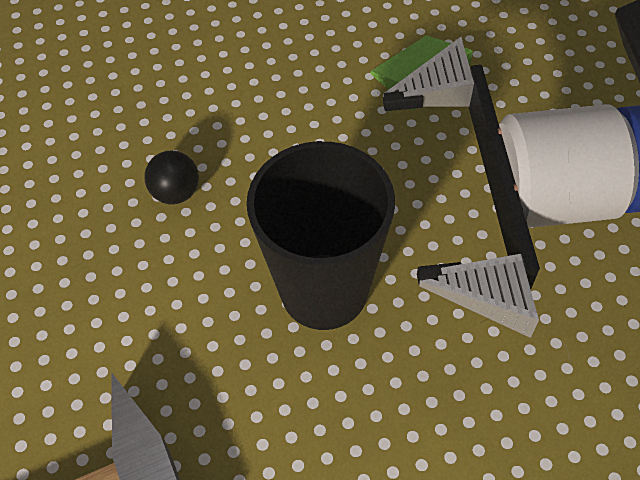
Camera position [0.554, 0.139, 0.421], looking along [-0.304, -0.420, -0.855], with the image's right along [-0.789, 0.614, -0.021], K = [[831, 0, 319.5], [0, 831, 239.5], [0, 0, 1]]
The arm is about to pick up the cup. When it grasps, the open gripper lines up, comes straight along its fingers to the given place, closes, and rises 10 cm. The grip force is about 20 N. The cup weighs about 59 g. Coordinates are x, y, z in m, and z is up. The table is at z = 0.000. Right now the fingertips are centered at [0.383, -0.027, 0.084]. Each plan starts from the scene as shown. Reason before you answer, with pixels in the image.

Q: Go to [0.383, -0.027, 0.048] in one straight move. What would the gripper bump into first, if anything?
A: Path of the gripper's tip: [400, 183] to [395, 222]
Height above the table: 0.084 m to 0.048 m
Nothing is in the way.
Answer: Nothing

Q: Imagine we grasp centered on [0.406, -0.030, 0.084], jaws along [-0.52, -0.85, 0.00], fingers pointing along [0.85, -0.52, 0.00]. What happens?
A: Open fingertips: [347, 125] and [375, 293]
Their height above the table: 0.084 m
Way in: clear.
The fingers overlap it by 0.015 m from their tips.
They meet a corner or a slope.
That's too steep for friction to hold.
Answer: It slips out as the fingers close.

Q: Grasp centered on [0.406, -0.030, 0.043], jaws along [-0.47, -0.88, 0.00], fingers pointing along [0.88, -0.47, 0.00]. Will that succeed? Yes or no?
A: Open fingertips: [342, 172] and [379, 330]
Their height above the table: 0.043 m
Way in: clear.
The fingers overlap it by 0.010 m from their tips.
They meet a corner or a slope.
That's too steep for friction to hold.
Answer: No

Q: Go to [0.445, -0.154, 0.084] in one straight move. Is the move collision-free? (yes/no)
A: Path of the gripper's tip: [400, 183] to [157, 90]
Height above the table: 0.084 m to 0.084 m
After 0.024 m, a finger hits the cup at [372, 248].
Answer: no

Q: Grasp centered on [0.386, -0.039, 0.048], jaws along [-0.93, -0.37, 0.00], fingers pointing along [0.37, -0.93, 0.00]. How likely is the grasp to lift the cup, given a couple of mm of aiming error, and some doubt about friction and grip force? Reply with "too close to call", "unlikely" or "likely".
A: Open fingertips: [333, 281] and [420, 147]
Their height above the table: 0.048 m
Way in: a finger hits the cup at [350, 288].
Answer: unlikely

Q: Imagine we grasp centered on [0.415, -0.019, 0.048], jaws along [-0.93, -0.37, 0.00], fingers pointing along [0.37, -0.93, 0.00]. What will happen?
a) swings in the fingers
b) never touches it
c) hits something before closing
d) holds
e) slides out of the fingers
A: Open fingertips: [310, 342] and [403, 197]
Their height above the table: 0.048 m
Way in: clear.
The fingers overlap it by 0.008 m from their tips.
They meet a corner or a slope.
That's too steep for friction to hold.
Answer: e

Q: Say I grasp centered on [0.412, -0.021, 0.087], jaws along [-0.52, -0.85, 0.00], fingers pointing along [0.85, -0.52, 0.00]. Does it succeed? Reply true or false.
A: Open fingertips: [351, 139] and [379, 312]
Their height above the table: 0.087 m
Way in: clear.
The fingers overlap it by 0.015 m from their tips.
They only catch its edge, so the first finger pushes it aside.
Answer: false
